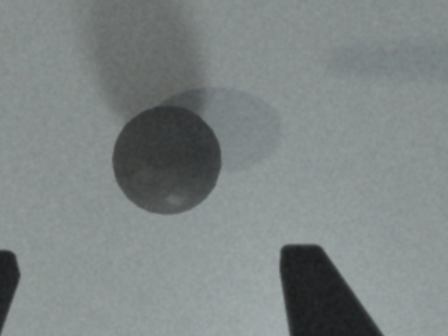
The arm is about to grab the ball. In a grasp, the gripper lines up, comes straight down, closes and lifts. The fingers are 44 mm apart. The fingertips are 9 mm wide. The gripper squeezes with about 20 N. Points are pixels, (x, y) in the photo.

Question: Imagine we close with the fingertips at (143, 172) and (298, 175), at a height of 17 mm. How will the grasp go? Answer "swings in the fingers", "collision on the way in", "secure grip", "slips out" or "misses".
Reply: collision on the way in
